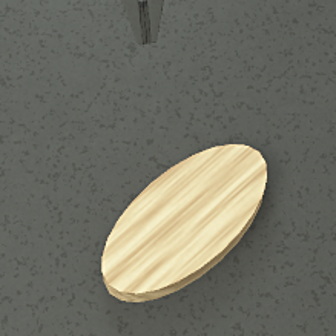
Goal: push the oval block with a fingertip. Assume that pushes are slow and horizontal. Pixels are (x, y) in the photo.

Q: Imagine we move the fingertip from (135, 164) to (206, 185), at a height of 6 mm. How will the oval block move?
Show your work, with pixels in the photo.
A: In the photo, it goes mostly right.
The center of mass is at (185, 221).
The push's line passes above the center of mass.
Pushing right, above the center of mass, turns it clockwise.
Answer: It slides, and turns clockwise by about 25° (seen from above).
